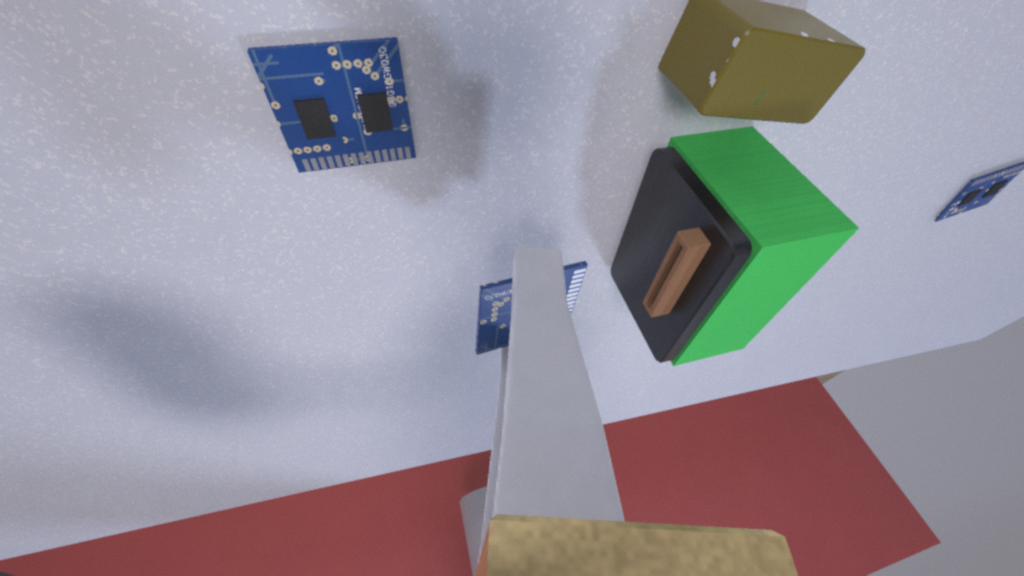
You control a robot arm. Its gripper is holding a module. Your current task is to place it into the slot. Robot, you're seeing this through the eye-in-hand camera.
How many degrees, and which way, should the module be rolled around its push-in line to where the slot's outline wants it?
2° clockwise.
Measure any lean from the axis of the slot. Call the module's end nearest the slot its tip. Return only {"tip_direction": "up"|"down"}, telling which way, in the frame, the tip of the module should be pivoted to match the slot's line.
{"tip_direction": "down"}
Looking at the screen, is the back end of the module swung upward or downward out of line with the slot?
downward
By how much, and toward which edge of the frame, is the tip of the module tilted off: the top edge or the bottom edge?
3° toward the top edge
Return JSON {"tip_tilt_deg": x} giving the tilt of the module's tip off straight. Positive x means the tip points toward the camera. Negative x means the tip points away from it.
{"tip_tilt_deg": -7}
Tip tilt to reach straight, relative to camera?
7° toward the camera.
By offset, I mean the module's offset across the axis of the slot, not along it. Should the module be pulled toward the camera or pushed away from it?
pushed
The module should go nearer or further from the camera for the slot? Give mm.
Further, 2.3 mm.
